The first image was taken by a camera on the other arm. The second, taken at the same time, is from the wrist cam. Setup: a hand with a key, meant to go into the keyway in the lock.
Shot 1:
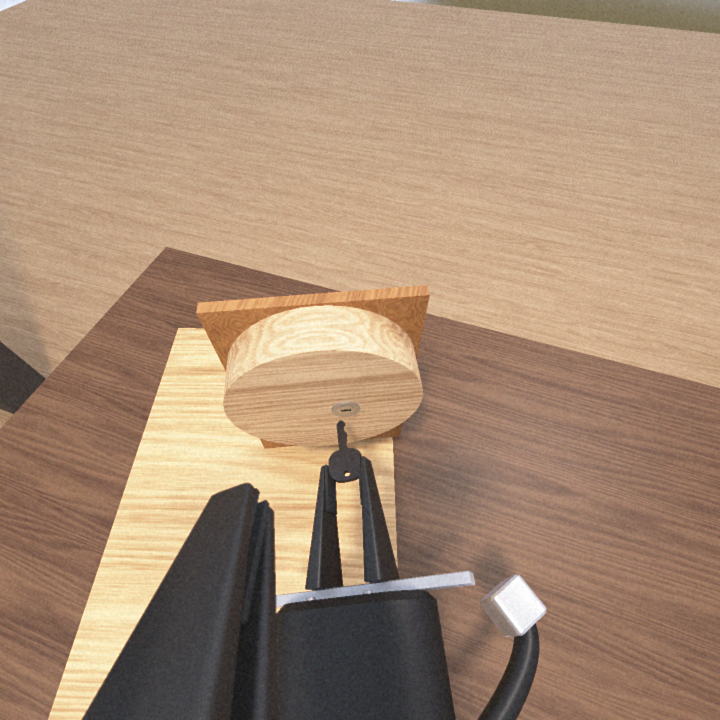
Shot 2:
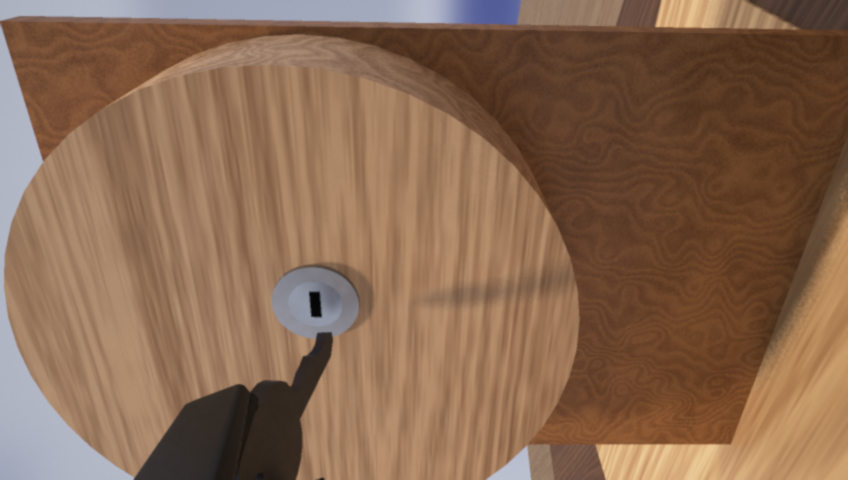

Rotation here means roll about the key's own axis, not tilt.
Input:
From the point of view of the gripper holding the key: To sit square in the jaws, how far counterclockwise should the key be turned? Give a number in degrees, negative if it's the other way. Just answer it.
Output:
18
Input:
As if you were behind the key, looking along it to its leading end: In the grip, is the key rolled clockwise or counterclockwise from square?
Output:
clockwise
